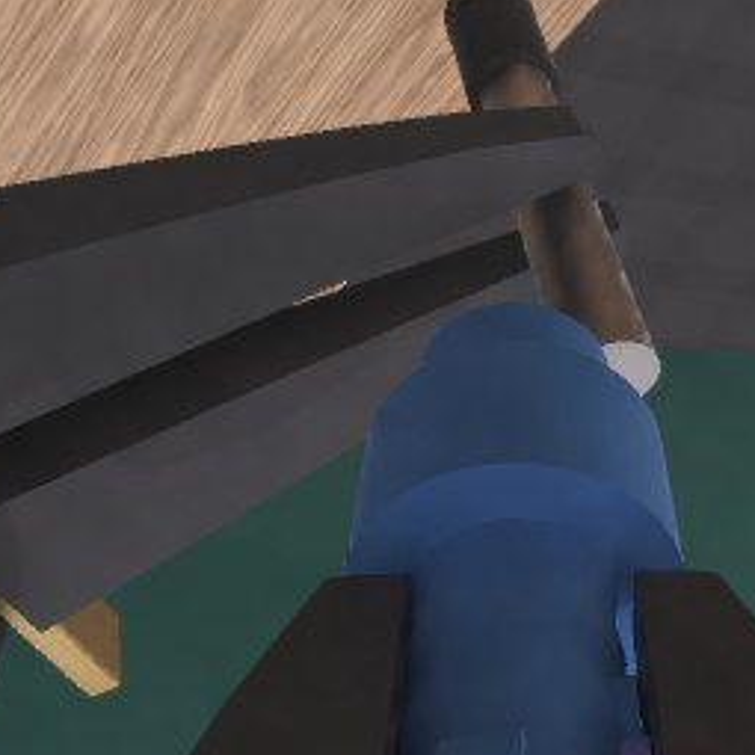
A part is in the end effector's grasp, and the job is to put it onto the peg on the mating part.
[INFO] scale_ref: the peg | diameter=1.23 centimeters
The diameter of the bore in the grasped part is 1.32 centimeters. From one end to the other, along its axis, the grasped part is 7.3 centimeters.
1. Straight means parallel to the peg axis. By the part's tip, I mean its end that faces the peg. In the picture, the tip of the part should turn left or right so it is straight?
left
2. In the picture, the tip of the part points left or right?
right
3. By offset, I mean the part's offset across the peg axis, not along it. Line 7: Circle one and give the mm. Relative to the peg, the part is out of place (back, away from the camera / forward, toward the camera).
Forward, toward the camera, 9.0 mm
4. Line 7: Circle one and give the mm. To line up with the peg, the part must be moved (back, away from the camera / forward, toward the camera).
Back, away from the camera, 9.0 mm
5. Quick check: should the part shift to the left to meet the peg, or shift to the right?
It should shift to the right.
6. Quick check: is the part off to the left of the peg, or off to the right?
It's off to the left.
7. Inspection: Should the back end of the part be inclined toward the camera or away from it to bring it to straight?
The back end should be inclined 14° away from the camera.
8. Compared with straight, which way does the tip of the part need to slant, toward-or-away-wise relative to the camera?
Toward the camera
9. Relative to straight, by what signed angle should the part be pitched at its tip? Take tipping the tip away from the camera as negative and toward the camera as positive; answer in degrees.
+14°
